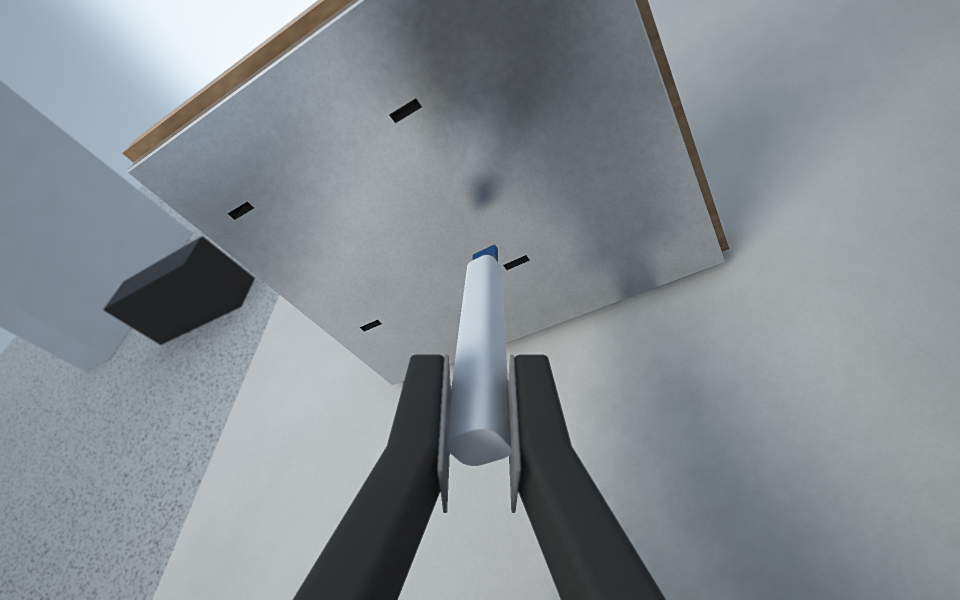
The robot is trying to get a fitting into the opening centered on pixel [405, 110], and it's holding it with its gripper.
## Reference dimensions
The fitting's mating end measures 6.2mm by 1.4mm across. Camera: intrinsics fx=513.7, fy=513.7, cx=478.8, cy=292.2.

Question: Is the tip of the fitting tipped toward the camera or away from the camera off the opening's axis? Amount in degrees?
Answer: away, 4°
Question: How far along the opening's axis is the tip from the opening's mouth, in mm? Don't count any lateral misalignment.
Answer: 9.6 mm
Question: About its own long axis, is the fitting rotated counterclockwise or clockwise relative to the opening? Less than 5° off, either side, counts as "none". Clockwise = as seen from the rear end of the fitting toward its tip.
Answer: none
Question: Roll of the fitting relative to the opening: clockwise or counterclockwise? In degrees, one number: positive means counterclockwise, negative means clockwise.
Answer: 1
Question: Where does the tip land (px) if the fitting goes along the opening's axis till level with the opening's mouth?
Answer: (484, 226)
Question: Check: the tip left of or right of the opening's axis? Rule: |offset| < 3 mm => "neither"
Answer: right
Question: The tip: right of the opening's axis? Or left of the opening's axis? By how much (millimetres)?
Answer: right, 19.9 mm
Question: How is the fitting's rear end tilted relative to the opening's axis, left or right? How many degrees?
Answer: left, 2°
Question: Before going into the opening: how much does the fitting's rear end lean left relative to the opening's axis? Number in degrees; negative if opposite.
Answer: 2
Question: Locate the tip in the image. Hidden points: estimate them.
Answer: (485, 251)
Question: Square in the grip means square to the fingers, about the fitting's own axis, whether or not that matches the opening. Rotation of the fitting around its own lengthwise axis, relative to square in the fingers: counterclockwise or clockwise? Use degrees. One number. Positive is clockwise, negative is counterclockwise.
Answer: -32
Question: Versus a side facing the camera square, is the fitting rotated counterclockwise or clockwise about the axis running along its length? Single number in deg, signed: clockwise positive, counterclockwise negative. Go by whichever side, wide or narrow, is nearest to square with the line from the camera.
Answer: -33
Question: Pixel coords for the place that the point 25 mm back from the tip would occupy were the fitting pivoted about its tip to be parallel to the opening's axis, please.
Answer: (486, 332)
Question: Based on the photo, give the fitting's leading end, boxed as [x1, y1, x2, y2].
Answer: [472, 243, 498, 258]
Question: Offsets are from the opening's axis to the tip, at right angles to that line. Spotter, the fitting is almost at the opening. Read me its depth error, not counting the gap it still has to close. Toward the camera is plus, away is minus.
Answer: -28.1 mm
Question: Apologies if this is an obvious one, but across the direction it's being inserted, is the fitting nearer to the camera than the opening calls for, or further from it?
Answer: further
